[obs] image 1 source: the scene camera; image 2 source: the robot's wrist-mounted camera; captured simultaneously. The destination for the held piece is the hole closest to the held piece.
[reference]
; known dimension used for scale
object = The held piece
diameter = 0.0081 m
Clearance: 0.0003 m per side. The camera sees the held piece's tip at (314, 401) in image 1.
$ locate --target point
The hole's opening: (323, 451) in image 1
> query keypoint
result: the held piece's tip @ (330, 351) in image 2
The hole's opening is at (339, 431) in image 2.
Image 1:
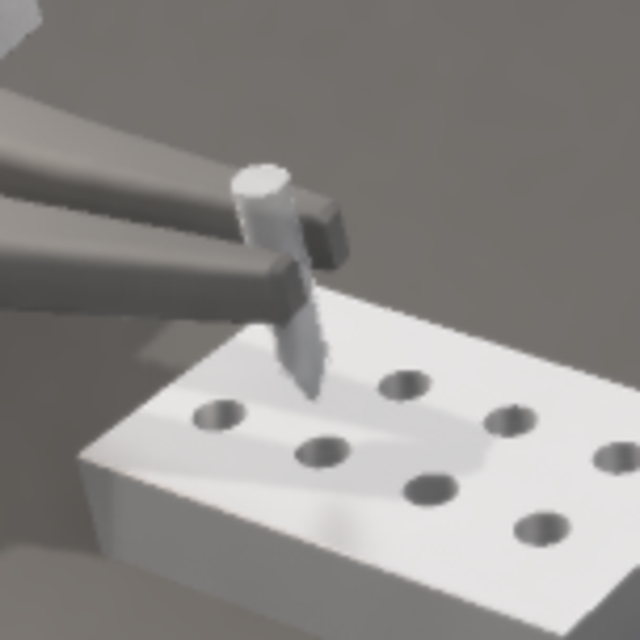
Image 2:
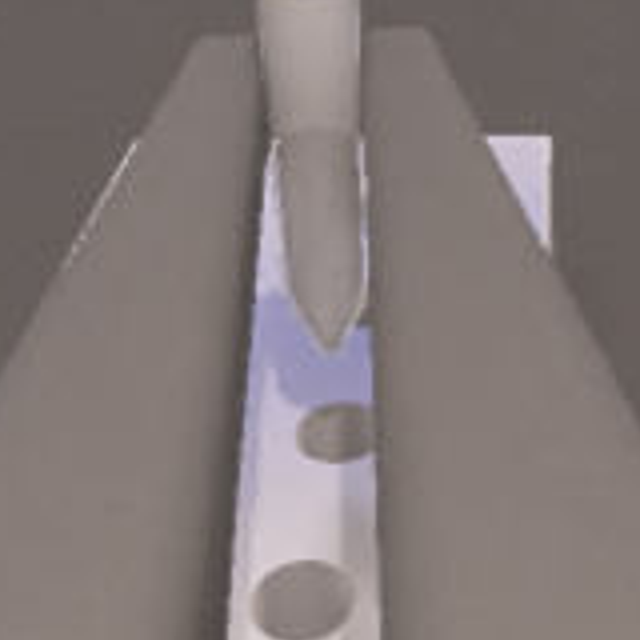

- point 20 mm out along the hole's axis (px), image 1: (302, 338)
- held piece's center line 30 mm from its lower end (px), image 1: (271, 227)
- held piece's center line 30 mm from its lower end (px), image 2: (311, 57)
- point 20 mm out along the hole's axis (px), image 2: (318, 252)
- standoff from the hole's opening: 9.2 mm
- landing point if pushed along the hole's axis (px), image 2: (340, 430)
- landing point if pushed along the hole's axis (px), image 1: (324, 452)

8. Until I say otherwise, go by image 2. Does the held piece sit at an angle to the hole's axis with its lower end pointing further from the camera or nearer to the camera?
further

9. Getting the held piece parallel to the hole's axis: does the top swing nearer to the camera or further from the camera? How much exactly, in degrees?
further, 1.7°

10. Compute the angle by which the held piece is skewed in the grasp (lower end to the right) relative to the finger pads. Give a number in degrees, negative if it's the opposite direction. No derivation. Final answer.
0.0

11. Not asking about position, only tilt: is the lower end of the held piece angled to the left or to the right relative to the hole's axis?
left

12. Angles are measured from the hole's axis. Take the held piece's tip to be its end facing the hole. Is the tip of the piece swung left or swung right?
It's swung left.
